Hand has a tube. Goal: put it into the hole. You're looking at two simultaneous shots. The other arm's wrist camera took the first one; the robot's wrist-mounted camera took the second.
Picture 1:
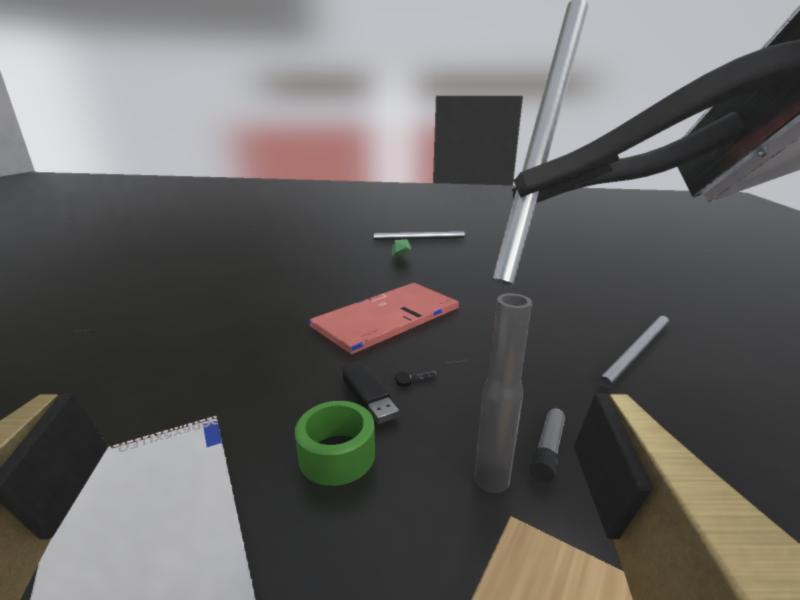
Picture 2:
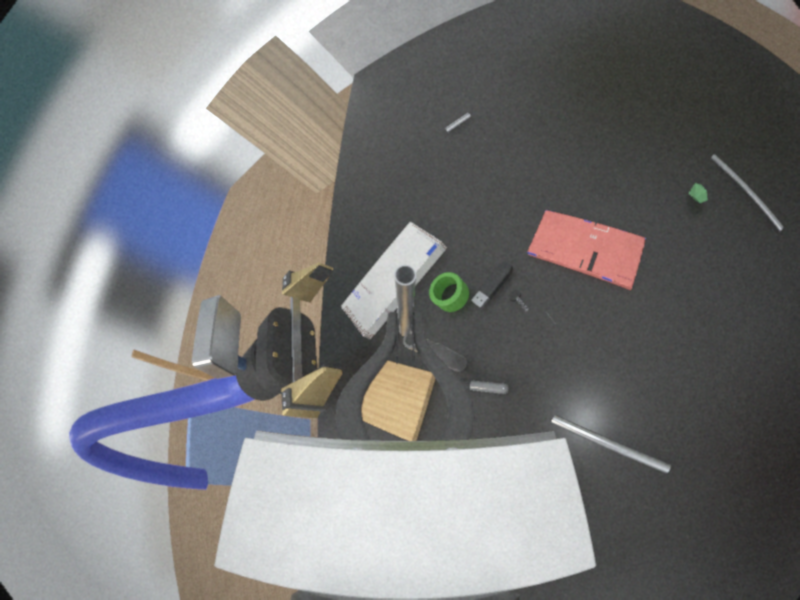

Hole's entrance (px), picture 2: (410, 339)
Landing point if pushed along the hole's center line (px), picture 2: (410, 333)
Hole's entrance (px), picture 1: (514, 300)
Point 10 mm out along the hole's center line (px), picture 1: (517, 273)
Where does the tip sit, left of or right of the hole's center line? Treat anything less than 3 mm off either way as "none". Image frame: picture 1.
Left
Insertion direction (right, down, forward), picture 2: [0.54, 0.36, 0.76]
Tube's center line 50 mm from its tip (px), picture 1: (539, 148)
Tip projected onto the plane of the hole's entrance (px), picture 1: (501, 299)
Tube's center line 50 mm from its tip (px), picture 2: (405, 313)
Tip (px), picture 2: (405, 330)
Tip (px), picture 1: (503, 281)
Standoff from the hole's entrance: 6.7 mm
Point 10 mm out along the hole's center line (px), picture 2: (402, 335)
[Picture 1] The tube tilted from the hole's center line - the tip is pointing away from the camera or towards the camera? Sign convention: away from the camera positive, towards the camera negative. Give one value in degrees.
-33
